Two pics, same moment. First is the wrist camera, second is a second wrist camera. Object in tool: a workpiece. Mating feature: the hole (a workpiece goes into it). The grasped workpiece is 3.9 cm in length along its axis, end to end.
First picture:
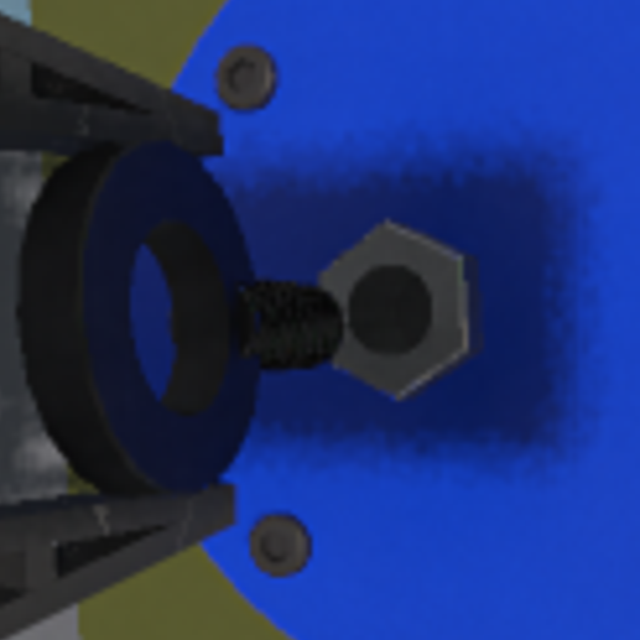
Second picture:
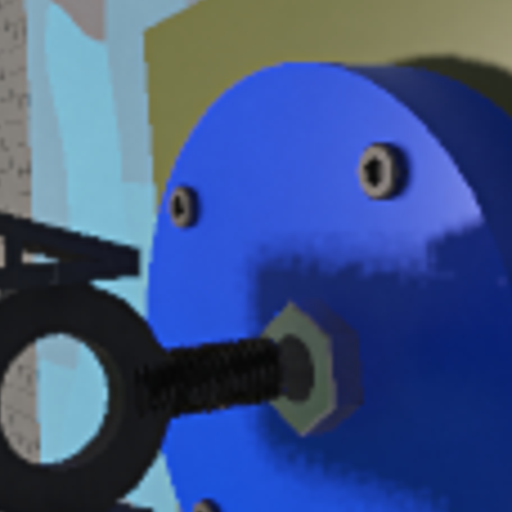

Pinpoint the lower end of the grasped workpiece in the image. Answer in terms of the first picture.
(306, 326)
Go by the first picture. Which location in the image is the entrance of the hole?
(389, 310)
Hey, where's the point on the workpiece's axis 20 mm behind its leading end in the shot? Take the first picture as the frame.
(200, 323)
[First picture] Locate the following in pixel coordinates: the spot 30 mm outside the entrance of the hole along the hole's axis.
(232, 305)
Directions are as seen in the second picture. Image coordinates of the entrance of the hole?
(293, 368)
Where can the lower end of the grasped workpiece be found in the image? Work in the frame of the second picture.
(269, 368)
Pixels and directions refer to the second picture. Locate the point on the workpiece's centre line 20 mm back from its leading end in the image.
(113, 391)
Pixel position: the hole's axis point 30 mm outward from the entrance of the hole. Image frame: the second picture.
(72, 399)
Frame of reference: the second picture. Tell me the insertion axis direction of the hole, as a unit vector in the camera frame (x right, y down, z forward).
[0.87, -0.03, 0.49]
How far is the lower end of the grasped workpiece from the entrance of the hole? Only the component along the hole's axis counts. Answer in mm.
7.1 mm
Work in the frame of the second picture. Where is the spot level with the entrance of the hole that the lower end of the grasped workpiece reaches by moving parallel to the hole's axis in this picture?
(318, 361)
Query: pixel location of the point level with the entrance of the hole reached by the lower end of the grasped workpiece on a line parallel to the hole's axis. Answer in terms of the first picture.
(338, 326)
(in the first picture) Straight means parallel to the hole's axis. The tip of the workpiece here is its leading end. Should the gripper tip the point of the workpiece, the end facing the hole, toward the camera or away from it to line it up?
Toward the camera
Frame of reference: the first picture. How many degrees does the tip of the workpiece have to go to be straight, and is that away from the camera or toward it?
2°, toward the camera
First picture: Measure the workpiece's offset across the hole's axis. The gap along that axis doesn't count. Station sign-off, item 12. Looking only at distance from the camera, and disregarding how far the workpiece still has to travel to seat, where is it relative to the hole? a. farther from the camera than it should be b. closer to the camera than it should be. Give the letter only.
a
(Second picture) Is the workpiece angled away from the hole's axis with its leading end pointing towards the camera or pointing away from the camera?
Towards
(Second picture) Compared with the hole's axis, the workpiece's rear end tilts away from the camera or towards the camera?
Away
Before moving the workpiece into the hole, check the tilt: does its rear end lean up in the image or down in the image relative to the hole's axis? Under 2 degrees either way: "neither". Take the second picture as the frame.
neither
